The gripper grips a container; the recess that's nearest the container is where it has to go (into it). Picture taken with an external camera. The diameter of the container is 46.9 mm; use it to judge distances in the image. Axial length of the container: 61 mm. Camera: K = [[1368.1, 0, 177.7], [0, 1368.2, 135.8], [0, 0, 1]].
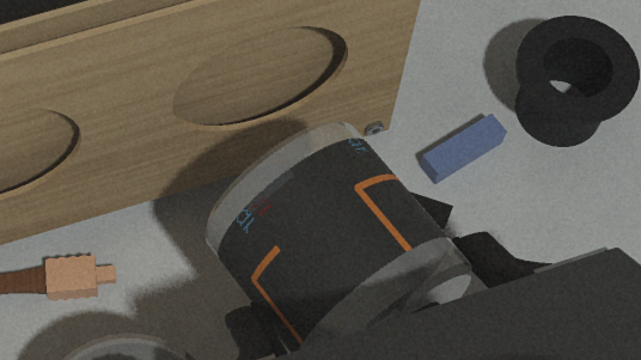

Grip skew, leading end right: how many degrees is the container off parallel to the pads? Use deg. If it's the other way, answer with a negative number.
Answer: -17.2

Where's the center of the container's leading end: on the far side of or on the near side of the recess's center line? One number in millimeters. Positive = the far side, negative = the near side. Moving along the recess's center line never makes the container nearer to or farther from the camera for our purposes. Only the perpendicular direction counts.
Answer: -2.2

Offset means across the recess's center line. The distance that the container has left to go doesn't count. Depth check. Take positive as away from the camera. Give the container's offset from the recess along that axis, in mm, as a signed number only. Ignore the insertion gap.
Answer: -2.2

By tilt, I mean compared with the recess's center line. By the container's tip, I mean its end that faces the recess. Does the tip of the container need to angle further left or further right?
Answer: Further right

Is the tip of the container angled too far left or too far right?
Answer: Too far left

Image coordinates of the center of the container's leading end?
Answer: (276,180)

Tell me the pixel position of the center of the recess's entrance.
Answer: (260,81)

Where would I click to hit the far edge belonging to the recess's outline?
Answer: (274,118)

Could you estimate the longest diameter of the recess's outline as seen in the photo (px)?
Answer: 185

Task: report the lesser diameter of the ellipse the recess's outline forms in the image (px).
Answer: 84

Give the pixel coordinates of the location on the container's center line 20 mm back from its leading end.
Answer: (325,240)

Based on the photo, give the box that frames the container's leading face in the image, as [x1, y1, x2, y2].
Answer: [207, 121, 343, 236]

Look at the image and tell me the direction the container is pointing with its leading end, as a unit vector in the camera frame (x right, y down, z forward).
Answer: [-0.57, -0.73, 0.38]

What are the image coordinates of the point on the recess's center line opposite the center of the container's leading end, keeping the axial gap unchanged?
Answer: (298,175)

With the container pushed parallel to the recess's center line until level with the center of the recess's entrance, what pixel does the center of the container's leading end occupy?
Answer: (239,85)
